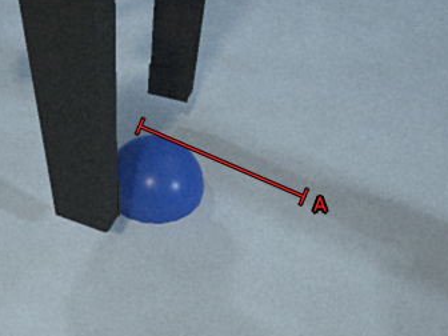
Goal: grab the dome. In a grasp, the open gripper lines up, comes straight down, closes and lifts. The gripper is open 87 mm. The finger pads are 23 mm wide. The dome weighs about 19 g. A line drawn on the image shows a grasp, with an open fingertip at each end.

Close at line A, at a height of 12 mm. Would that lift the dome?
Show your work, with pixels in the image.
Open fingertips: (140, 126) and (303, 196)
Way in: clear.
The fingers overlap it by 10 mm from their tips.
They only catch its edge, so the first finger pushes it aside.
Answer: No
